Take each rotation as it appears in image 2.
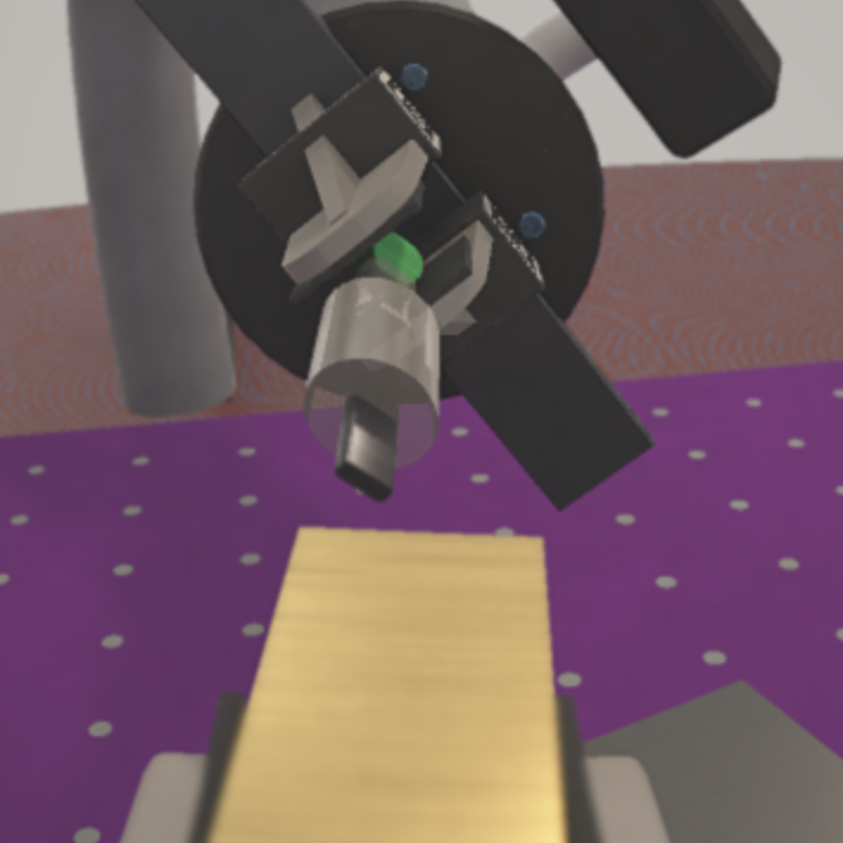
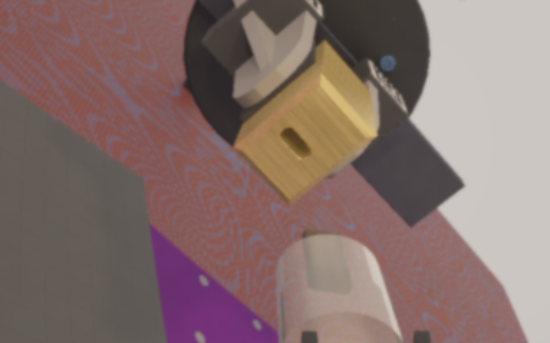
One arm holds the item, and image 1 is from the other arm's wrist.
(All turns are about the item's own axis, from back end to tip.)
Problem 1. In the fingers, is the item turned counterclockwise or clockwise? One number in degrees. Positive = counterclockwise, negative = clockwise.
-14
